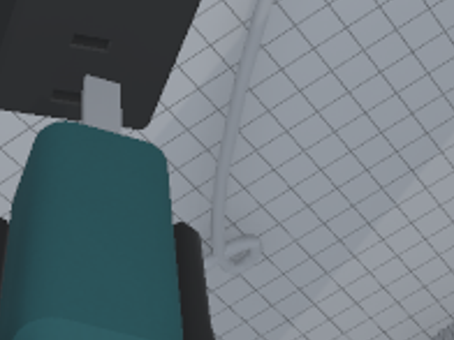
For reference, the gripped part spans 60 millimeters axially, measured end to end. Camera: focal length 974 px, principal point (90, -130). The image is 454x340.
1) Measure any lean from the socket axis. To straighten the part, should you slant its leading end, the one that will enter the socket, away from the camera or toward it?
toward
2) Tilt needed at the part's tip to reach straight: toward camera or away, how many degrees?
Toward, 6°
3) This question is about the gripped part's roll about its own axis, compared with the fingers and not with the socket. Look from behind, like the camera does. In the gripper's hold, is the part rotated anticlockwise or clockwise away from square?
It's rotated clockwise by 17 degrees.
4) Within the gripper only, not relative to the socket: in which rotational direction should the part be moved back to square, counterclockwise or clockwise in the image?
Counterclockwise
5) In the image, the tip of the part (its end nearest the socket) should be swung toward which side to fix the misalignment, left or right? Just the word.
left
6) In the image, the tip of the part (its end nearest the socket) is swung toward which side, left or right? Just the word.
right
